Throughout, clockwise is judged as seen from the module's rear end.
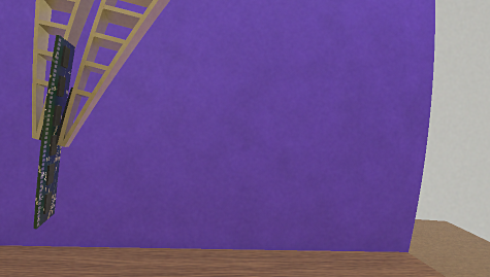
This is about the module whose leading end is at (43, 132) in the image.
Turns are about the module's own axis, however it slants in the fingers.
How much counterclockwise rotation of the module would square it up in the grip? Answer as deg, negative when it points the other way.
9

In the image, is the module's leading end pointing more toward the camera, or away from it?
toward

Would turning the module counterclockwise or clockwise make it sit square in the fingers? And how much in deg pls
counterclockwise, 9°
